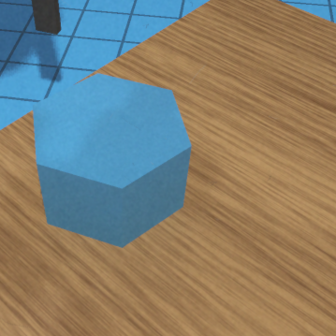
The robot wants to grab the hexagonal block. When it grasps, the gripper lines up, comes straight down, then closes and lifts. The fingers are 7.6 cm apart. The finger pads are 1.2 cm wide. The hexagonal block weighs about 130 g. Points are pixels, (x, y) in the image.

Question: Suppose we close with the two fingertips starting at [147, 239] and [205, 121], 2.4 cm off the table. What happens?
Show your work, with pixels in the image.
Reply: Way in: clear.
The fingers overlap it by 1.6 cm from their tips.
They meet a corner or a slope.
That's too steep for friction to hold.
Answer: It slips out as the fingers close.
